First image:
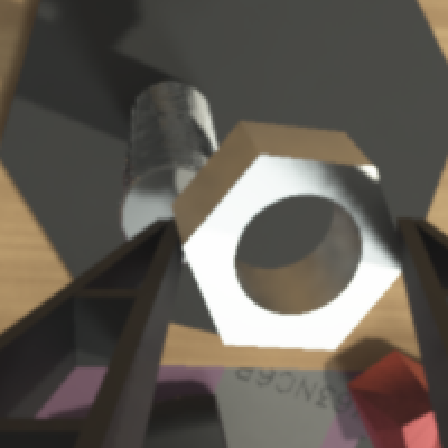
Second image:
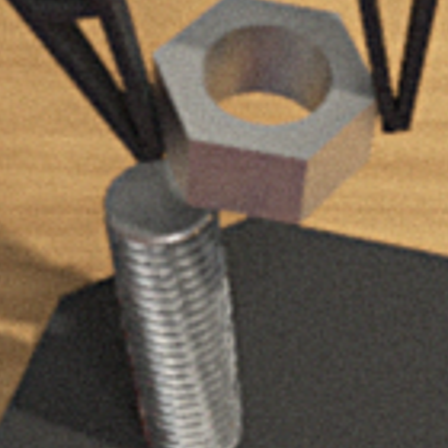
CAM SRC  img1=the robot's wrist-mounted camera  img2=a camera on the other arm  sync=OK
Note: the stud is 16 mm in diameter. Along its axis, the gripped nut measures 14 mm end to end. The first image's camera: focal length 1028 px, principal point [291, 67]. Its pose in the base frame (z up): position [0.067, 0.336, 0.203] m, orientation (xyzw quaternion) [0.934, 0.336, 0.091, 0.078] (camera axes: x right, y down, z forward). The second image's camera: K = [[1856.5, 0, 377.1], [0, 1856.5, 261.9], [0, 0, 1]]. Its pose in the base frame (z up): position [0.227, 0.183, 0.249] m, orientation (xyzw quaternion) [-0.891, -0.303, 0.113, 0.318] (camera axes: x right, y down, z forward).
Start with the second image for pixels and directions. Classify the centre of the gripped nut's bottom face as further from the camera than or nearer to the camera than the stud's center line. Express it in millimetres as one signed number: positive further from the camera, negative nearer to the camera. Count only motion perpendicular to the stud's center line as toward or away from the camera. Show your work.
The second image: leading end at [260, 141], stud at [159, 197]
The first image: leading end at [275, 213], stud at [173, 216]
Let g be the gap along the axis, d the offset away from the second image's camera, and s the offset to the right in the second image
s ≈ 14.3 mm
In the second image it looks 5.5 mm out along the axis: 0.67 g + 0.74 d - 0.03 s = 5.5
In the first image it looks 0.0 mm out along the axis: 0.34 g - 0.93 d - 0.1 s = 0.0
Solving: g = 7.5 mm, d = 1.2 mm
=> 1.2

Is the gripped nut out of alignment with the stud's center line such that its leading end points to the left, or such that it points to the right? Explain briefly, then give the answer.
Leading end at [260, 141]
10 mm back along its center line: [265, 92]
If it were straight, that would be at [256, 88]
The difference has a component of 8.5 px to the right
At about 7.74 px/mm, that's 8.5 / 7.74 = 1.1 mm
Its tail end leans asin(1.1 / 10) = 6° that way, so its leading end points to the left
=> left

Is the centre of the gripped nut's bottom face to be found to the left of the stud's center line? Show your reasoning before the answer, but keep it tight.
Leading end at [260, 141], stud at [159, 197]
Gap along the axis ≈ 7.5 mm
Pushed straight on, it lands at [263, 179]
Its miss has a component of 105.7 px to the right
Scale that way ≈ 7.37 px/mm
Offset = 105.7 / 7.37 = 14.3 mm
=> no
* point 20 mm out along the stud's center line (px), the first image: [174, 271]
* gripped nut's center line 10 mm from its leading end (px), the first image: [292, 243]
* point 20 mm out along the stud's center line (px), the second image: [143, 93]
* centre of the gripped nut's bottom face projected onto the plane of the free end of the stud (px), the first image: [270, 195]
